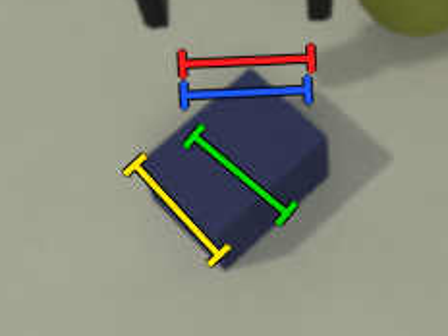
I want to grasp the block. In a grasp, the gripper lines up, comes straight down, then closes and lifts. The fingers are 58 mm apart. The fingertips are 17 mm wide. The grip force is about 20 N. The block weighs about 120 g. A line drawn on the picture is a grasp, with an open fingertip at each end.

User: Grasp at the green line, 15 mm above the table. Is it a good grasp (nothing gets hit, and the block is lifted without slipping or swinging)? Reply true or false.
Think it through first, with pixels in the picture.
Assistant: Open fingertips: [194, 136] and [286, 213]
Way in: clear.
The fingers overlap it by 27 mm from their tips.
Width at the pads: 50 mm
Once gripped, the pads press on it head-on.
Weight: about 120 g
Center of mass: [237, 168], 1 mm horizontally from the middle of where it's gripped
The pads can hold that.
Answer: true
